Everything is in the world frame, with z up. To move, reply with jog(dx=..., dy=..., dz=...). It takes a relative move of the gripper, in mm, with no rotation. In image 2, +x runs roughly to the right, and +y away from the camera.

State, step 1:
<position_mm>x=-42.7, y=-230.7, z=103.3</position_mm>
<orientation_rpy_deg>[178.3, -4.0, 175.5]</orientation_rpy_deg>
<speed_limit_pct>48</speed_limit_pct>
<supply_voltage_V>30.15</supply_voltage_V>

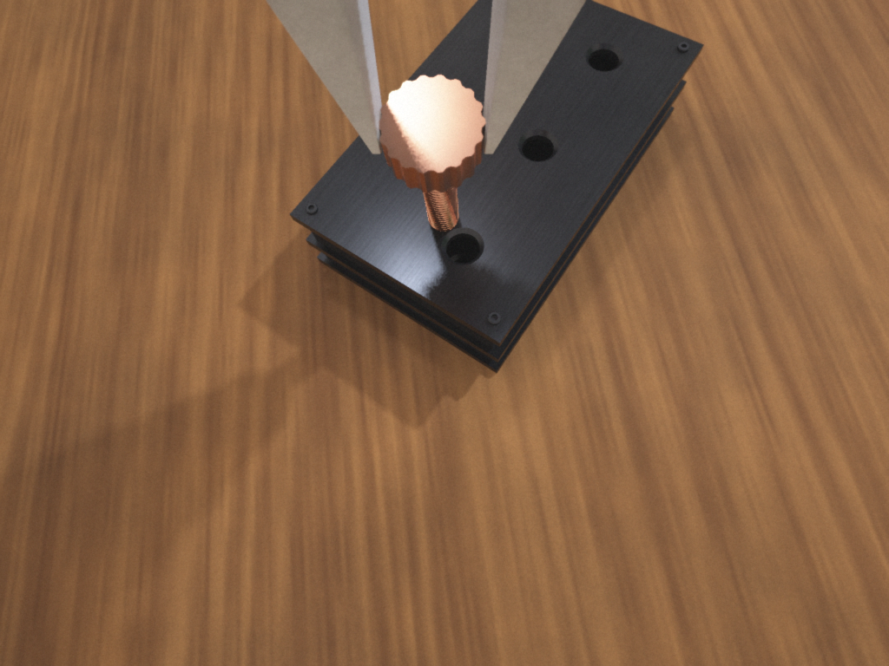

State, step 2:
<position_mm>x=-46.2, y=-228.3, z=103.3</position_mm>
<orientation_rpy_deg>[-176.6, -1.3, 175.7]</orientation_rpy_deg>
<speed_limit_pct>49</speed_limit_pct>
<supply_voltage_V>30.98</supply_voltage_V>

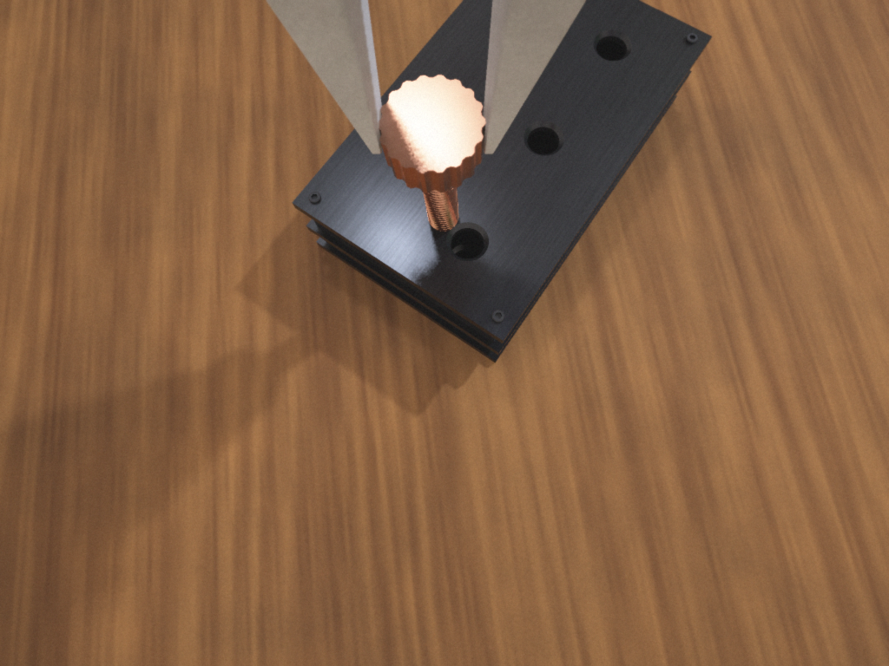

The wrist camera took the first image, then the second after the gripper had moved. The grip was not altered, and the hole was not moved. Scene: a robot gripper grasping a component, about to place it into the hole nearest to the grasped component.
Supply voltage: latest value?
30.98 V

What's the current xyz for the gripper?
x=-46.2, y=-228.3, z=103.3

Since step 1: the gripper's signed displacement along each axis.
x=-3.5, y=2.4, z=0.0
